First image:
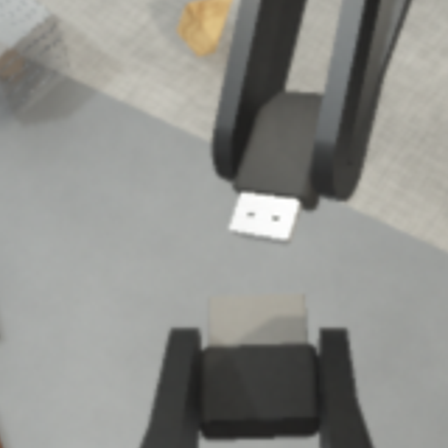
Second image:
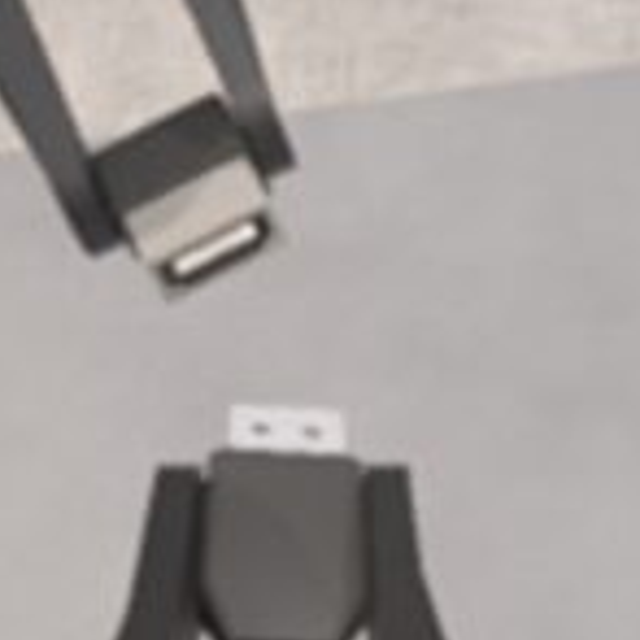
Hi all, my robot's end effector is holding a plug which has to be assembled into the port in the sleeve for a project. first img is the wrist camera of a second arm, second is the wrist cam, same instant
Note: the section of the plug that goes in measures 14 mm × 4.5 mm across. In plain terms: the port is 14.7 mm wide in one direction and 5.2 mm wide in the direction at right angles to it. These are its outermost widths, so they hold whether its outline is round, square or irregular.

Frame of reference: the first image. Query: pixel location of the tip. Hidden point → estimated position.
[261, 238]
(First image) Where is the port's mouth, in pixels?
[256, 303]
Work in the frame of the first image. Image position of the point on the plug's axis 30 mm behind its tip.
[300, 116]
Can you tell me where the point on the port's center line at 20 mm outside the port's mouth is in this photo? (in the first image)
[253, 211]
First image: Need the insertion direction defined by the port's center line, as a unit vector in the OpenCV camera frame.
[0.04, 0.83, -0.56]
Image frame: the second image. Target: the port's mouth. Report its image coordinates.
[217, 253]
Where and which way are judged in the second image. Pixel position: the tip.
[285, 419]
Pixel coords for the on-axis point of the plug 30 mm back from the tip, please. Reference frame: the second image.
[281, 616]
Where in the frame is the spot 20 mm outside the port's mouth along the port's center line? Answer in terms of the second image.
[269, 358]
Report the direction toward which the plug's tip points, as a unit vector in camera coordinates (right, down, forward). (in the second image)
[0.00, -0.57, 0.82]
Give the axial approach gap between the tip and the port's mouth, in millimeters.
19.9 mm
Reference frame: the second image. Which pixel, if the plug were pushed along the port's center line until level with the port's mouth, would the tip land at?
[235, 314]
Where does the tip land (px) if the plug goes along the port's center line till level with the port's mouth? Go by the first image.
[265, 326]
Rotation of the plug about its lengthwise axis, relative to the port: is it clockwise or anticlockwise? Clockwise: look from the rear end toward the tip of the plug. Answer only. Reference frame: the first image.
Clockwise
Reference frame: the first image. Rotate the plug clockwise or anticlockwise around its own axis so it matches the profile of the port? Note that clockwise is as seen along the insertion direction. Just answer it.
Anticlockwise
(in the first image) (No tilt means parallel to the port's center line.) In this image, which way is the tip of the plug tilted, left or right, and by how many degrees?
Left, 19 degrees
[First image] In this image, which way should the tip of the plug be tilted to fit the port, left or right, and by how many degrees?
Right, 19 degrees
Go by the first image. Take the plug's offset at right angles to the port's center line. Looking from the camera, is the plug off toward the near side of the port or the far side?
Far side
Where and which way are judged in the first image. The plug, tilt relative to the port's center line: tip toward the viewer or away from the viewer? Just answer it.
Away
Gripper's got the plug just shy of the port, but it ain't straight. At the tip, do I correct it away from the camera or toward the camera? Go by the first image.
Toward
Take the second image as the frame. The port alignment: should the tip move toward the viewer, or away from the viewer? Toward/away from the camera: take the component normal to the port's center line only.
Toward
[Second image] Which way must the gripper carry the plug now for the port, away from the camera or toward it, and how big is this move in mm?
Toward the camera, 12.1 mm.
